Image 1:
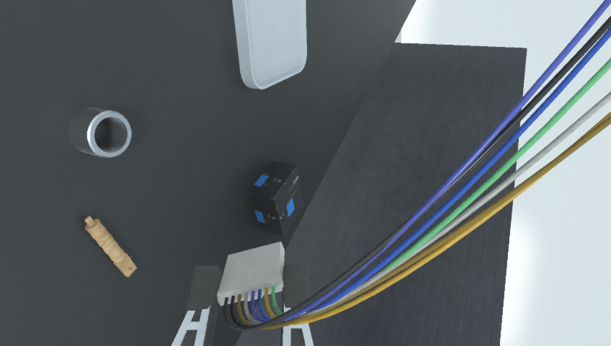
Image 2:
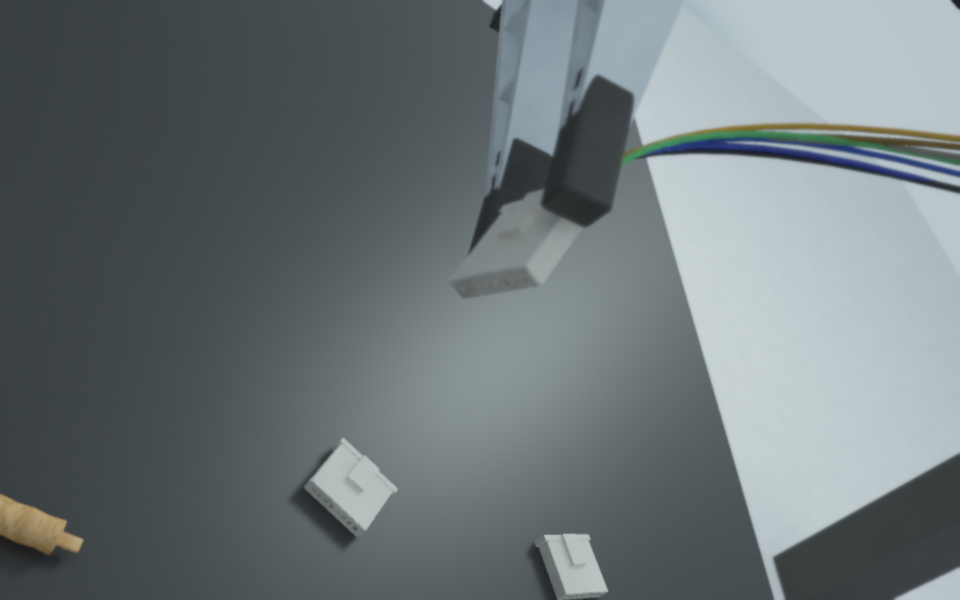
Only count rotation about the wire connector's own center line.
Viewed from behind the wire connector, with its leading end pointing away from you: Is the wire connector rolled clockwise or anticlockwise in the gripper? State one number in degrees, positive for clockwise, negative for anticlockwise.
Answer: -16
